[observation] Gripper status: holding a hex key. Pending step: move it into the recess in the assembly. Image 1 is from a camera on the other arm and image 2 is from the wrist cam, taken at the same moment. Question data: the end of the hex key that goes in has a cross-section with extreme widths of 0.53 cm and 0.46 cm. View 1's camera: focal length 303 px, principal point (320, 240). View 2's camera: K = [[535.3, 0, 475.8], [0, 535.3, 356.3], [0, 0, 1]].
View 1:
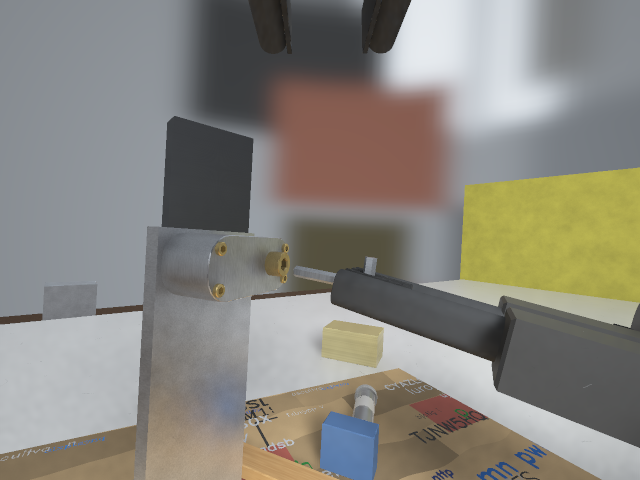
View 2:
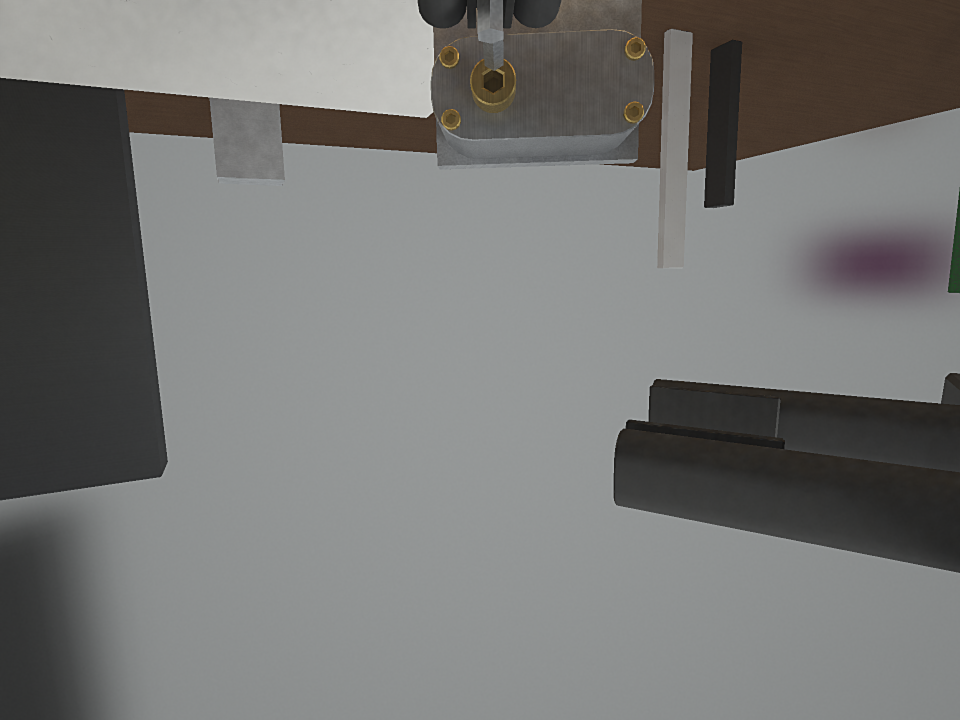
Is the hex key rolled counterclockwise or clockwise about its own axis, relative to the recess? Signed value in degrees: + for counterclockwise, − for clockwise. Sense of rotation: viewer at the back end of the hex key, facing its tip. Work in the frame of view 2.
0
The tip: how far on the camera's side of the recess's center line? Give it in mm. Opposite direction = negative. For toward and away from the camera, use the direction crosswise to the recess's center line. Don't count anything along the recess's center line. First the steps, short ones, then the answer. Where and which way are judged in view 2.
View 2: tip at (494, 60), recess at (493, 80)
View 1: tip at (295, 270), recess at (284, 264)
Let g be the gap along the axis, d the offset away from view 2's camera, and s the offset to the right in view 2
s ≈ 0.6 mm
In view 2 it looks 4.3 mm out along the axis: 0.31 g + 0.95 d - 0.01 s = 4.3
In view 1 it looks 5.4 mm out along the axis: 0.87 g + 0.07 d - 0.48 s = 5.4
Solving: g = 6.3 mm, d = 2.5 mm
Final answer: -2.5
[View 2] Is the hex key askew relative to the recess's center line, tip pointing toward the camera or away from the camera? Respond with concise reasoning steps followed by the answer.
Tip at (494, 60)
20 mm back along its center line: (491, 13)
If it were straight, that would be at (491, 23)
The difference has a component of 9.8 px away from the camera
At about 5.21 px/mm, that's 9.8 / 5.21 = 1.9 mm
Its back end leans asin(1.9 / 20) = 5° that way, so its tip points toward the camera
Final answer: Toward
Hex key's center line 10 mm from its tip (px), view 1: (314, 274)
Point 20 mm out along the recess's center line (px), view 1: (322, 268)
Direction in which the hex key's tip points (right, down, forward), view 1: [-0.91, -0.14, 0.39]
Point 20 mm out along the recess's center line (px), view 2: (490, 48)
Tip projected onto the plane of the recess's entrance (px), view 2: (494, 70)
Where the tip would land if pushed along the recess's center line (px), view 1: (283, 269)
